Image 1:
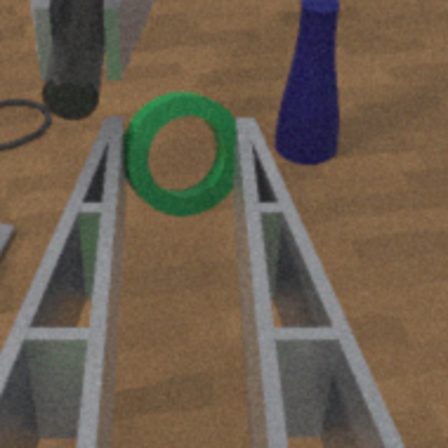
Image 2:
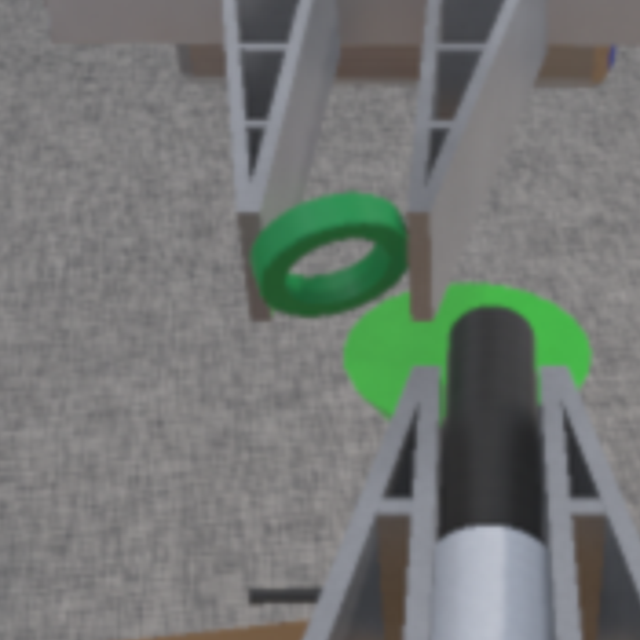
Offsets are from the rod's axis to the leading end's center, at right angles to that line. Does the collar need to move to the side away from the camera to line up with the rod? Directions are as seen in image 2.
No
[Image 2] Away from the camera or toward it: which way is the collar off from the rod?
away
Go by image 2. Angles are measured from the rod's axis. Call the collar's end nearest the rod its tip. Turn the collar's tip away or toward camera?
toward
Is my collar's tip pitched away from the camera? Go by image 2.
Yes.
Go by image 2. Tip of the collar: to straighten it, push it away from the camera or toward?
Toward
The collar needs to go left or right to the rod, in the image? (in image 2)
Right
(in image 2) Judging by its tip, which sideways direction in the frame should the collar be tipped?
Left
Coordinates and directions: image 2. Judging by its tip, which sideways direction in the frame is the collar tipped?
Right
